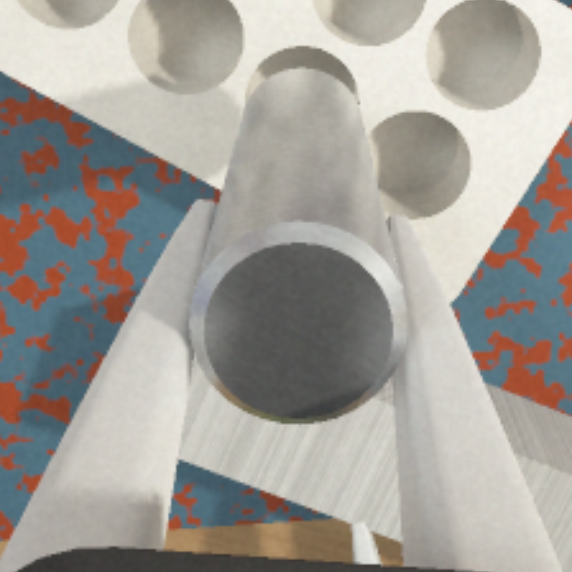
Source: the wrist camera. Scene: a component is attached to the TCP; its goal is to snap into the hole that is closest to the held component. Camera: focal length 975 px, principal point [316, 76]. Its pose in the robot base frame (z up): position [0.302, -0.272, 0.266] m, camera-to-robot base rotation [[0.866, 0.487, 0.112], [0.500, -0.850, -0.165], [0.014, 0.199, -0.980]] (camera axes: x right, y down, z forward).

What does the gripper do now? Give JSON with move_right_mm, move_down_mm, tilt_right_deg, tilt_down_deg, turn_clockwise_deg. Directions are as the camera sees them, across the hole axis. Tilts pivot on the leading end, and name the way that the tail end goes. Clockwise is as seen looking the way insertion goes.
{"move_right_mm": 0.0, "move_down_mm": 0.0, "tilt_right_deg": 0, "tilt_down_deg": 0, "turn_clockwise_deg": 0}
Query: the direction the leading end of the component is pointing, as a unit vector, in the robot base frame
[0.00, 0.00, -1.00]
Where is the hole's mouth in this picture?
[302, 102]
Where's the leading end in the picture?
[302, 125]
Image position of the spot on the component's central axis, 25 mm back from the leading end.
[301, 156]
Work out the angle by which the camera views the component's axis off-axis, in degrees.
14.3
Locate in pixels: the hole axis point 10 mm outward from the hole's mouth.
[302, 111]
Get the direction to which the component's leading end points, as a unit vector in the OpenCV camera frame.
[-0.01, -0.20, 0.98]
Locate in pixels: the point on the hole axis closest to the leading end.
[302, 125]
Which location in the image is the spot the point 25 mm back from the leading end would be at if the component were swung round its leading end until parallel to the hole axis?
[302, 156]
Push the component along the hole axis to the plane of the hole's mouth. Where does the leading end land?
[302, 102]
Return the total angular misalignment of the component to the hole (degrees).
0.2
